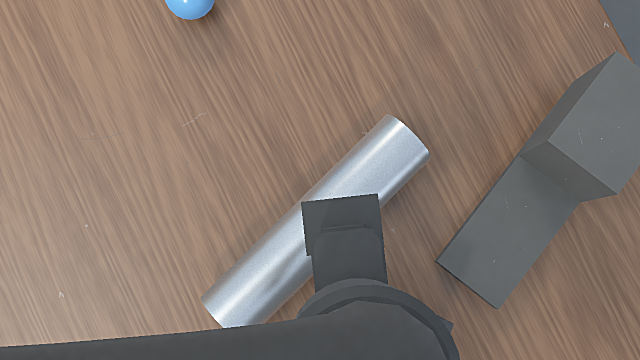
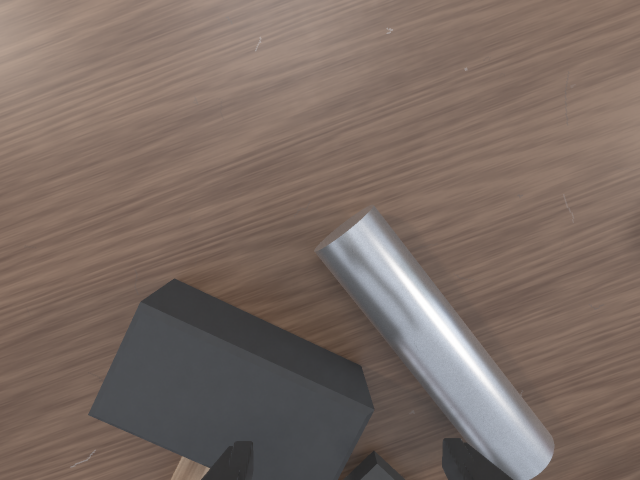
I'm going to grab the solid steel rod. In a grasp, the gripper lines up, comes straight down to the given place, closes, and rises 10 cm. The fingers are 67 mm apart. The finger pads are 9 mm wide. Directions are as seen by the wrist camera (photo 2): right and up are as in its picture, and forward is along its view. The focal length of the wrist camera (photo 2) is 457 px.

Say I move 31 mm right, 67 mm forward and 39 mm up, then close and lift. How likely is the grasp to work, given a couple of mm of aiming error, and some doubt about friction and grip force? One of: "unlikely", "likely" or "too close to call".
unlikely
